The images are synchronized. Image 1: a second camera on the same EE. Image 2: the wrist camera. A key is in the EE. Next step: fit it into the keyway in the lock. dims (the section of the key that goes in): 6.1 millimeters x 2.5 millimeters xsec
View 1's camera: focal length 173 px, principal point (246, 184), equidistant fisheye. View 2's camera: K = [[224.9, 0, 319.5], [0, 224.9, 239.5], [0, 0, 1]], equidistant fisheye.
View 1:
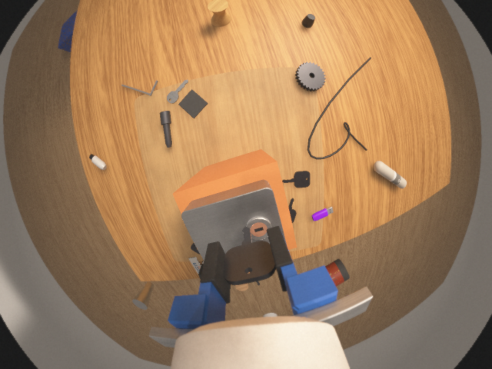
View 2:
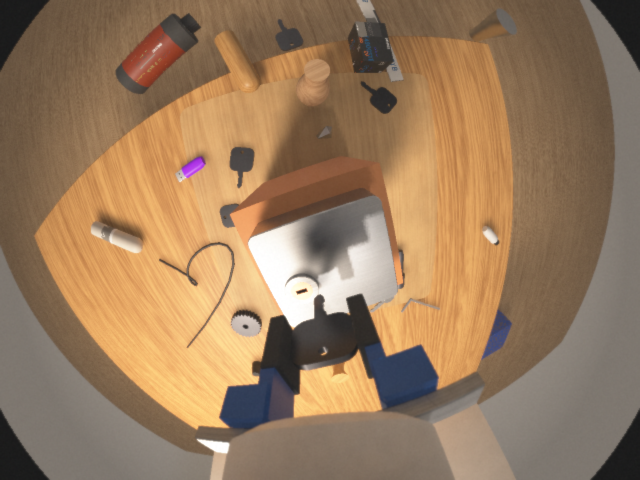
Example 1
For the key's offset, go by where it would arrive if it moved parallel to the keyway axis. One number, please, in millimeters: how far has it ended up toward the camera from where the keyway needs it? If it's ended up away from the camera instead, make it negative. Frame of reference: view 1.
+3.2 mm

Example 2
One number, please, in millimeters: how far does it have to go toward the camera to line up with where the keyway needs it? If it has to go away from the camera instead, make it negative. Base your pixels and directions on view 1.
-3.2 mm

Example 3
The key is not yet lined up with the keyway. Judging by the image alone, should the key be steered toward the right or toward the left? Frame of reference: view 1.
Toward the right

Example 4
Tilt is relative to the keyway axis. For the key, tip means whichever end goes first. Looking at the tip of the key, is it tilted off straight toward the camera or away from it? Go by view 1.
Toward

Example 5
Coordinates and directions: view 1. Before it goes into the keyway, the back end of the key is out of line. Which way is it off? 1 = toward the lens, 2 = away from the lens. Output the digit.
2

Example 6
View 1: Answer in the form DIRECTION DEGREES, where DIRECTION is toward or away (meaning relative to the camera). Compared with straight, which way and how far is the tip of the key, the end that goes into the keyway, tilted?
toward 3.6

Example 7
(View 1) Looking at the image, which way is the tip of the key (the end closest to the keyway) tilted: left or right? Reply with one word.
left
